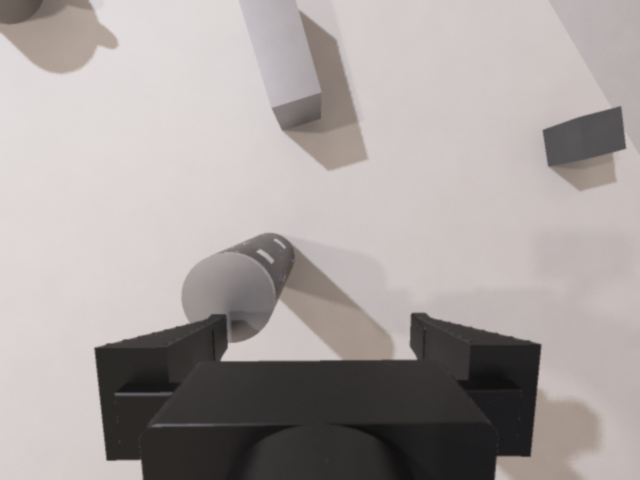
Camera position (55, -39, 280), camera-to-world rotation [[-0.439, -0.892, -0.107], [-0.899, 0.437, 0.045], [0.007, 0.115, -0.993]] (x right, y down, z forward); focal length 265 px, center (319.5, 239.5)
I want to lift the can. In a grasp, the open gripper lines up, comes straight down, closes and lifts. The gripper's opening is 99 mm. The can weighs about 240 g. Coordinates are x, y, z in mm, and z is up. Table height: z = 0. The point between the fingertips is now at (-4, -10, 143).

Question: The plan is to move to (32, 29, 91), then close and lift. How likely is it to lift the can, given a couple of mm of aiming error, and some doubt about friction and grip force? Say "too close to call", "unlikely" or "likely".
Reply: likely

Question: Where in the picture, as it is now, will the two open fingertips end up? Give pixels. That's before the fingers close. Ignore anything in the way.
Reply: (180, 278) and (316, 278)

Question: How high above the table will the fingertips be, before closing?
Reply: 91 mm

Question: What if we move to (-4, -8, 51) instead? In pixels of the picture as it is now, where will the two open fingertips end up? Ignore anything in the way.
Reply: (260, 284) and (372, 284)

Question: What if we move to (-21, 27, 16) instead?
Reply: (245, 304) and (341, 303)

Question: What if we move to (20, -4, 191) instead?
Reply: (133, 342) and (412, 340)

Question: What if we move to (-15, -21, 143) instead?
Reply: (255, 340) and (436, 339)

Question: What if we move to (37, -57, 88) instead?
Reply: (283, 221) and (420, 220)

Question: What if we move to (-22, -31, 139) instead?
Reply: (278, 340) and (454, 339)

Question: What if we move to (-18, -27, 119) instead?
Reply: (274, 321) and (430, 320)
